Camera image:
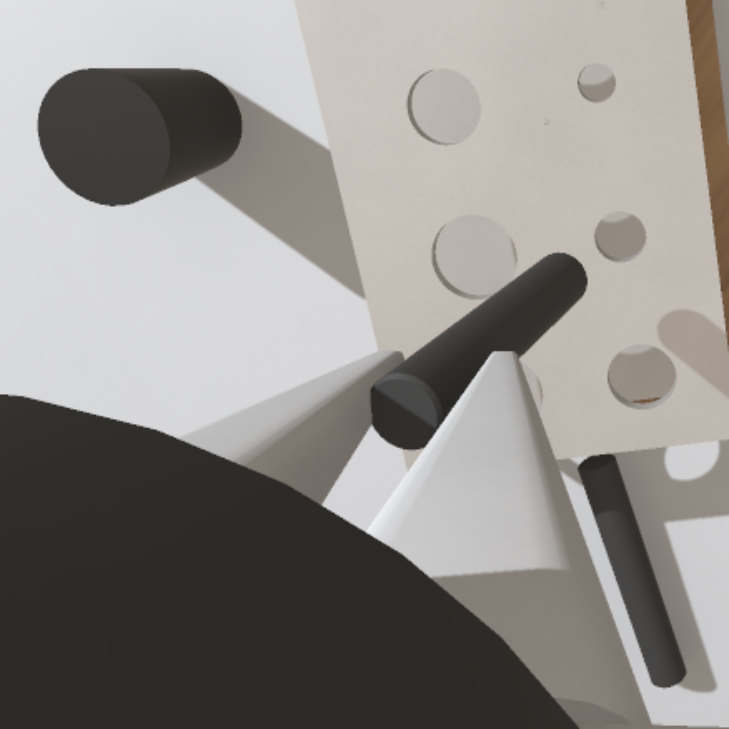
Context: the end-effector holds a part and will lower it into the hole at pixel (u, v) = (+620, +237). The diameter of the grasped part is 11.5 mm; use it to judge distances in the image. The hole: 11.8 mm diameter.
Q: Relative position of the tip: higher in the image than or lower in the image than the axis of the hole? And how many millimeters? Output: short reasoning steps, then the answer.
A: Tip at [561, 278], hole at [620, 237]
Gap along the axis ≈ 22.0 mm
Pushed straight in, it lands at [571, 255]
Its miss has a component of 18.8 px toward the bottom of the picture
Scale that way ≈ 4.31 px/mm
Offset = 18.8 / 4.31 = 4.4 mm
Final answer: 4.4 mm lower
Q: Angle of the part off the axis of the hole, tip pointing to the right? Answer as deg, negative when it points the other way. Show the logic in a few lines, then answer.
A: Tip at [561, 278]
50 mm back along its center line: [472, 354]
If it were straight, that would be at [529, 355]
The difference has a component of 57.5 px to the left
At about 6.15 px/mm, that's 57.5 / 6.15 = 9.3 mm
Its rear end leans asin(9.3 / 50) = 11° that way, so its tip points to the right
Final answer: 11
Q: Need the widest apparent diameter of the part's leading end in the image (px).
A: 49
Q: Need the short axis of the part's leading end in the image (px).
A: 45
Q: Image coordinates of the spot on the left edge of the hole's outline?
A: [594, 236]
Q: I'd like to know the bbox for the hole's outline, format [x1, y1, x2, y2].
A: [594, 211, 646, 262]
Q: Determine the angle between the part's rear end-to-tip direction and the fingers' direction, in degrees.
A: 11
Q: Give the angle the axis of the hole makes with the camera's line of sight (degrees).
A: 12
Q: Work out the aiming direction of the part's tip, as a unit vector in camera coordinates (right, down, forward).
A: [0.25, -0.32, 0.91]
